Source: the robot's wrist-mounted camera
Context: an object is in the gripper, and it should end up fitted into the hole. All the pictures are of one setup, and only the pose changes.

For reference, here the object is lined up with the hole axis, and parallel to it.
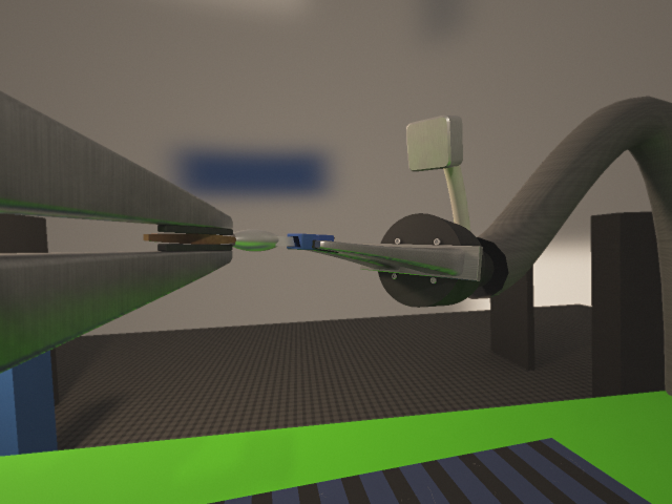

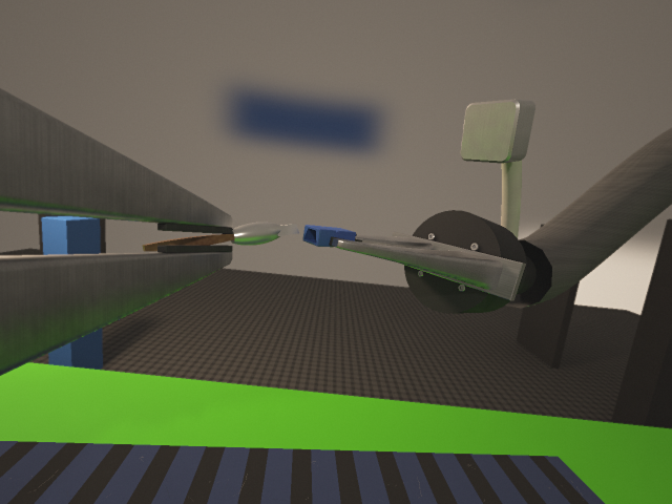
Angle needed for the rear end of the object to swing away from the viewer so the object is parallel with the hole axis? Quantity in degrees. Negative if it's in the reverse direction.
-2

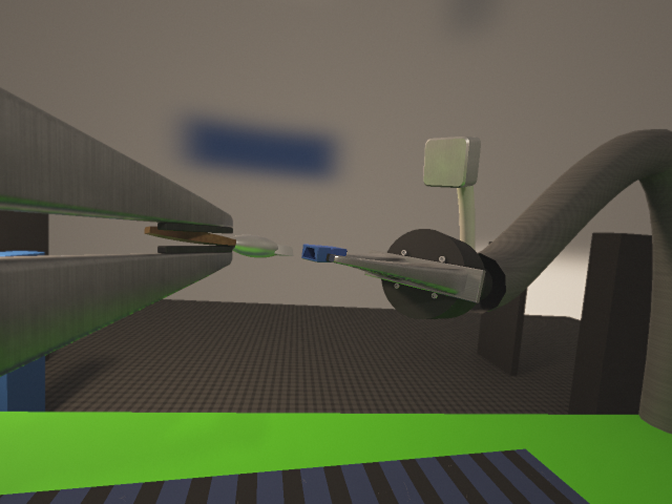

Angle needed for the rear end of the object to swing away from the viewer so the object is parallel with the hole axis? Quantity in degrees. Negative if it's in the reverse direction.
0

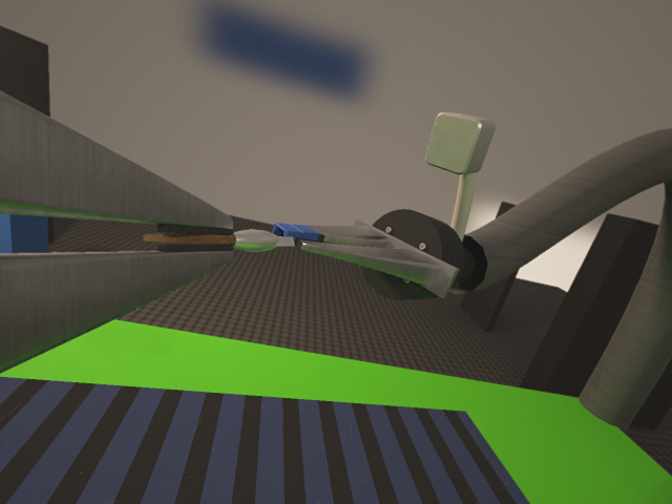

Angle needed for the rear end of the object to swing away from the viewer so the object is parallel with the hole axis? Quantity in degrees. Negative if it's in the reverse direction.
0

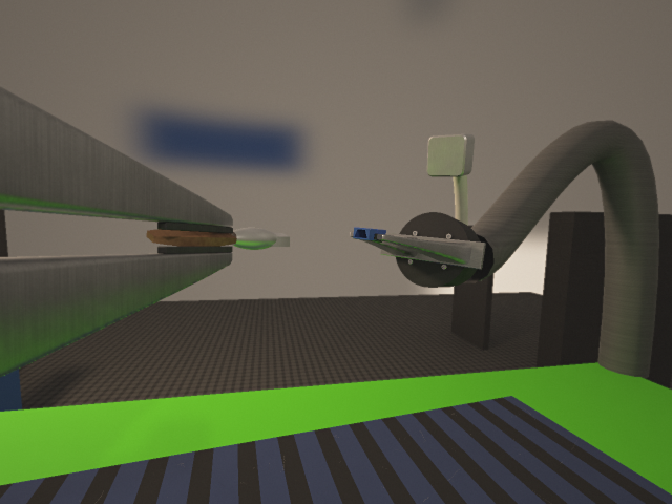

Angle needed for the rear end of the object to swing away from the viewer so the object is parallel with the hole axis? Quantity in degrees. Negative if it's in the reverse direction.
+1

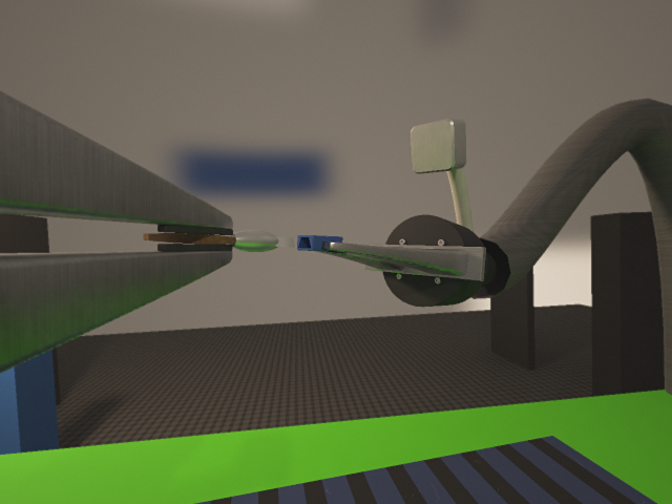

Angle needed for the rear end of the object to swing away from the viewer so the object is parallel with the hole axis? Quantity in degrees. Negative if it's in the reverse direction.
0

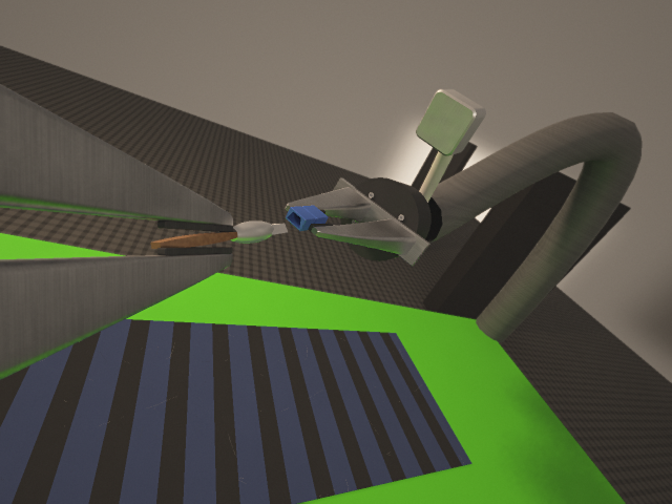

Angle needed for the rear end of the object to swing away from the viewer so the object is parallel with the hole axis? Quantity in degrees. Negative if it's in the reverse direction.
0

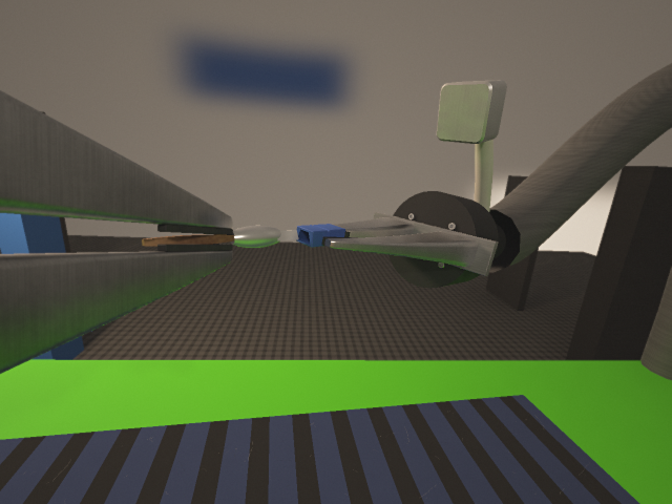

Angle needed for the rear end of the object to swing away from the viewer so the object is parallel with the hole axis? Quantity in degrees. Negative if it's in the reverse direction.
-6
